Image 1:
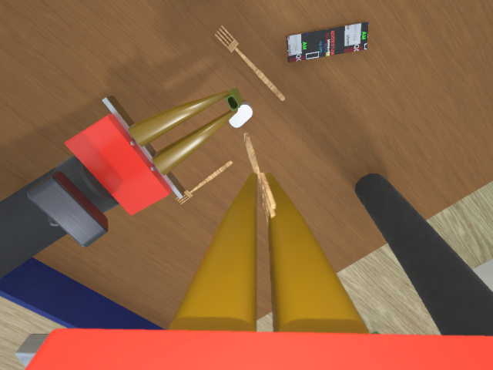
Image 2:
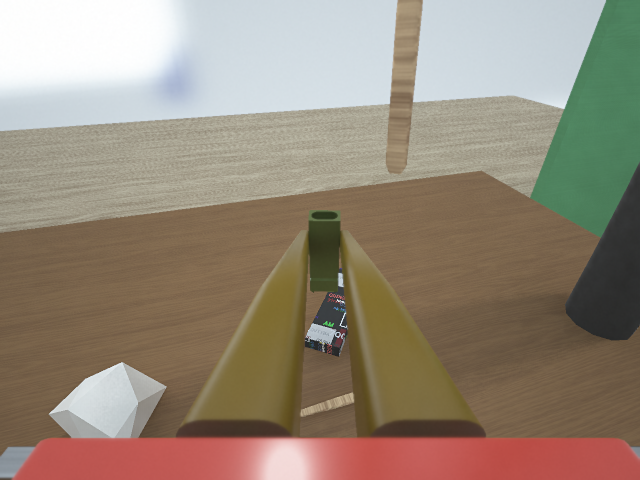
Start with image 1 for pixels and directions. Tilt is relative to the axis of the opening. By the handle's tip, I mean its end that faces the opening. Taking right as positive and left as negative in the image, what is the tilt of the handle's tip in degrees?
-7°
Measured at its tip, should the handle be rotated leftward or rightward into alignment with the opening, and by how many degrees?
Rightward, 7°
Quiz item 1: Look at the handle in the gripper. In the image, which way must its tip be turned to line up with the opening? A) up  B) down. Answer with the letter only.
A
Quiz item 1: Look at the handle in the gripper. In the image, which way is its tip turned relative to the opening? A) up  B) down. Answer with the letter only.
B
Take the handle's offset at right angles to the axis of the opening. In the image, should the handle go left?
Yes
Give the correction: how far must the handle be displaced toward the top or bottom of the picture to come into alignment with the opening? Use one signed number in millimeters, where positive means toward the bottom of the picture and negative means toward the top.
-27.9 mm
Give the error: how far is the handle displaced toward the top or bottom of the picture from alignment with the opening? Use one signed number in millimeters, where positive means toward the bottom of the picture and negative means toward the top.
+27.9 mm
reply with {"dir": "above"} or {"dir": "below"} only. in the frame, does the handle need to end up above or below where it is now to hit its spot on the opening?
{"dir": "above"}
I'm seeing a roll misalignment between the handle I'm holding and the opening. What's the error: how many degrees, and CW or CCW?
25° CW
